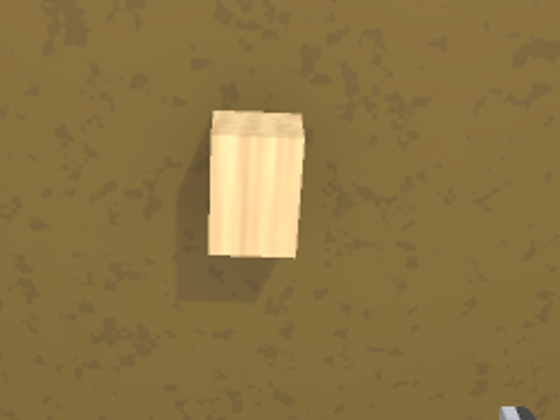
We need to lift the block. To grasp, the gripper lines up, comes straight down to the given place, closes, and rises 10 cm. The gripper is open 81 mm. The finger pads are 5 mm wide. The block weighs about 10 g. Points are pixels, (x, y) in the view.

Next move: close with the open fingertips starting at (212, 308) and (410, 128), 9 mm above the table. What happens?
A finger catches its edge, and pushes it aside.
